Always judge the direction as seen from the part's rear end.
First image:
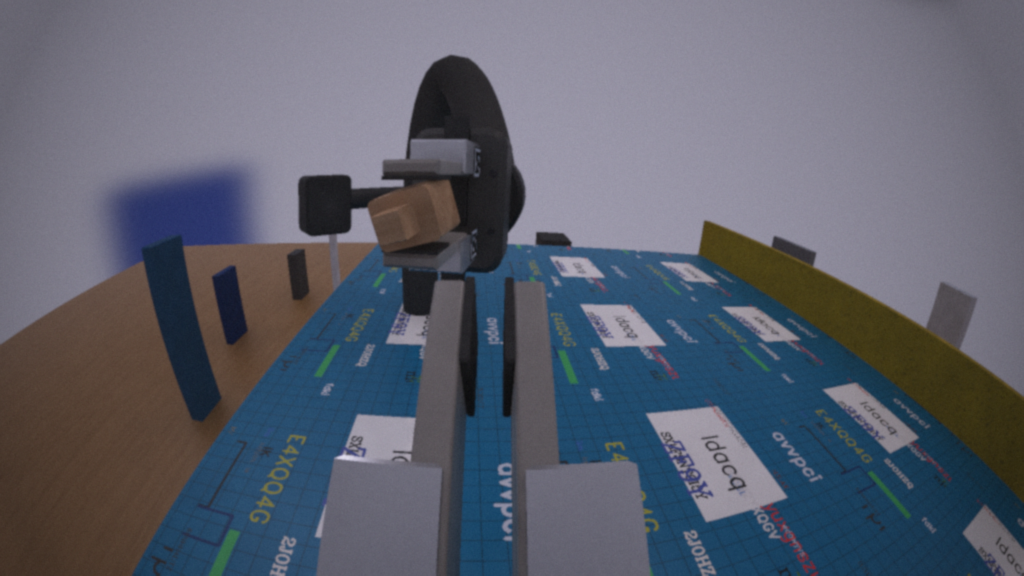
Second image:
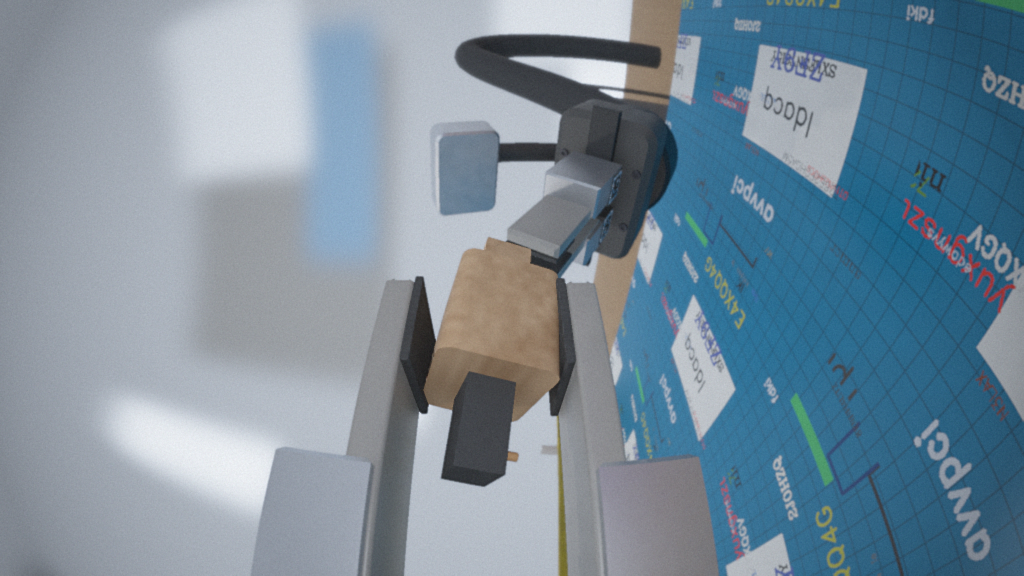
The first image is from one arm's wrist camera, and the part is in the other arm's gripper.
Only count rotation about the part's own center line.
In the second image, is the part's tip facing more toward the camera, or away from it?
Away
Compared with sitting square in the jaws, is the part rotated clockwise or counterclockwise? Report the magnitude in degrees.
Clockwise, 16.0 deg
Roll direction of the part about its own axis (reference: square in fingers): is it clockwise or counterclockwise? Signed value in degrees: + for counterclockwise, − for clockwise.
-16.0
